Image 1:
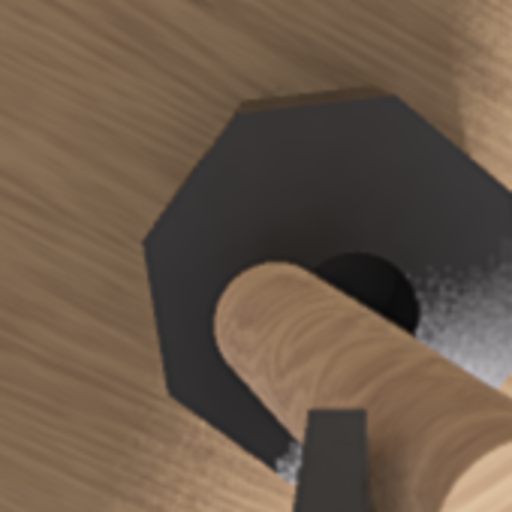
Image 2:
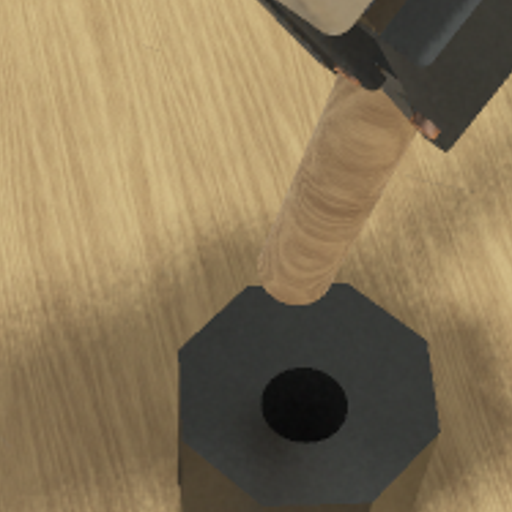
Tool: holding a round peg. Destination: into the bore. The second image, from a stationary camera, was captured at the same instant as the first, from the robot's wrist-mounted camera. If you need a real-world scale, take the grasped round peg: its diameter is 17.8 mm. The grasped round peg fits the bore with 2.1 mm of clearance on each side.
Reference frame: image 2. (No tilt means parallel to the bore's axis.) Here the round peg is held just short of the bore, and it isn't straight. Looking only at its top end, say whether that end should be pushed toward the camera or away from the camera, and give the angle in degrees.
Away from the camera, 7°
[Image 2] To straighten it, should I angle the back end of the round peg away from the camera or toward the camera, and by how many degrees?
Away from the camera, 7 degrees
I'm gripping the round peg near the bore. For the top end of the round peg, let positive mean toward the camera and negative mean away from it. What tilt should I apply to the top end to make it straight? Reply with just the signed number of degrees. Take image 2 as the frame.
-7
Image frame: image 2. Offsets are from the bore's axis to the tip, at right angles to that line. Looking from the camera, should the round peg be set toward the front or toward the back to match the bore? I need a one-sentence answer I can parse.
It should be set toward the front.
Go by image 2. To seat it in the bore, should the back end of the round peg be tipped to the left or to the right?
left
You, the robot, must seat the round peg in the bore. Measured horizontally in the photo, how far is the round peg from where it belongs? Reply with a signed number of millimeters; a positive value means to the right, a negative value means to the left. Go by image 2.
-7.2 mm
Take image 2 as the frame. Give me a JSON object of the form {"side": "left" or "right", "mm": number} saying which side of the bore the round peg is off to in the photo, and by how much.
{"side": "left", "mm": 7.2}
